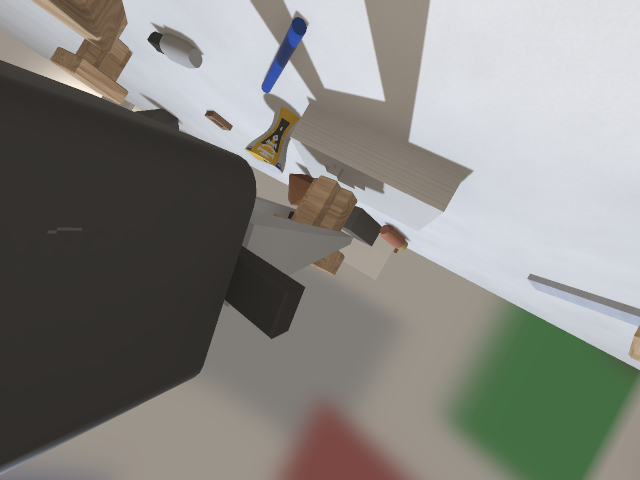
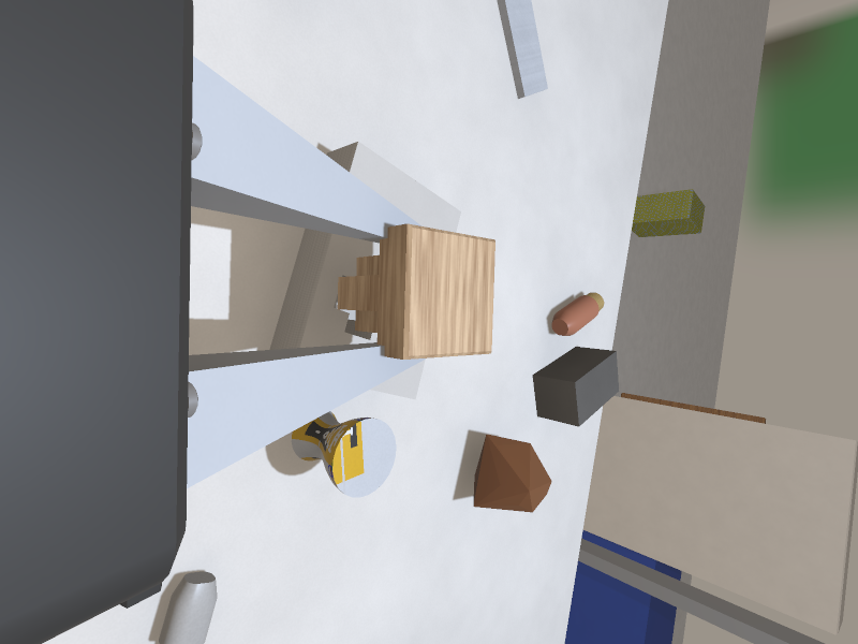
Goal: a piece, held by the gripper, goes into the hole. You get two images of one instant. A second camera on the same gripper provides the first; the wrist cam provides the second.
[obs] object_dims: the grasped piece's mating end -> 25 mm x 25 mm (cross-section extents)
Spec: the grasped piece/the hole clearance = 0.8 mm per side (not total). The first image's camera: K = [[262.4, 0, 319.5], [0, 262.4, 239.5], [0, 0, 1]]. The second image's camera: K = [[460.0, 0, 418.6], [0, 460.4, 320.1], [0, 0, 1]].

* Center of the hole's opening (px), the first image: (344, 177)
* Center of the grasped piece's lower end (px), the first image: (336, 188)
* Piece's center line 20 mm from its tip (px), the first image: (318, 219)
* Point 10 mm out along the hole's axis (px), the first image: (336, 192)
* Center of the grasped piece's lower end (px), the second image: (367, 294)
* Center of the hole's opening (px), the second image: (366, 302)
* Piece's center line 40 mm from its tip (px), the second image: (447, 294)
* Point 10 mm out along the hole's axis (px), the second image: (383, 303)
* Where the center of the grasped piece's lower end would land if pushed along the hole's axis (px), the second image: (351, 294)
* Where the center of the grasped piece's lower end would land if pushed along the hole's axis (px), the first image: (345, 173)

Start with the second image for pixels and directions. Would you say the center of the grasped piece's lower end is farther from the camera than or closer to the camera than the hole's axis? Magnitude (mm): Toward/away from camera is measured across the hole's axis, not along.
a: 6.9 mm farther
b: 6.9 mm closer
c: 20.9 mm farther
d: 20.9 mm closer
b

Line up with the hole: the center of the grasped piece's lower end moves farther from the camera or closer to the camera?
Farther

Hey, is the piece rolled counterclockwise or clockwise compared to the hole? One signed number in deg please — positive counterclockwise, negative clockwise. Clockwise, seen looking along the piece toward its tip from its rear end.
16

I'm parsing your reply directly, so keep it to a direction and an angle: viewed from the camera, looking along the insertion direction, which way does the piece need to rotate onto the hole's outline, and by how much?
clockwise 16°

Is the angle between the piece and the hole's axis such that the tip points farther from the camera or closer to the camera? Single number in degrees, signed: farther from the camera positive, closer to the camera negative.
2

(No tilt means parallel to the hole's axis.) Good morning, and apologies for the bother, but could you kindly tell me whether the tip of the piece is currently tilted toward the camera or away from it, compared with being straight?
Away
